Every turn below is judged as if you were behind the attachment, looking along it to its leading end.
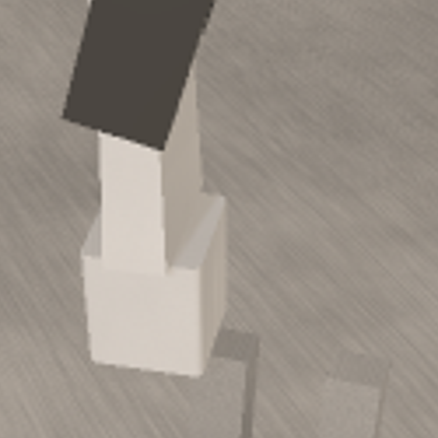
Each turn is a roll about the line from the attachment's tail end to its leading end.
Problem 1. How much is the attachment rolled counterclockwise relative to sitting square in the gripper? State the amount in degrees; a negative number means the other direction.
-6
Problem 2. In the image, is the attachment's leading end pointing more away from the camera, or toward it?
away
